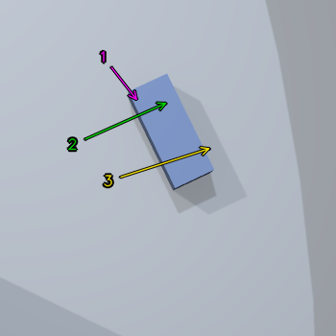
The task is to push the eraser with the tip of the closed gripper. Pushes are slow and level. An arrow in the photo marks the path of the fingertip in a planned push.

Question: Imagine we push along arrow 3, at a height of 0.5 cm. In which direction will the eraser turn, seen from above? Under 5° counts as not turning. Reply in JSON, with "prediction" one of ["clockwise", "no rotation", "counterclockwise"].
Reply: {"prediction": "counterclockwise"}
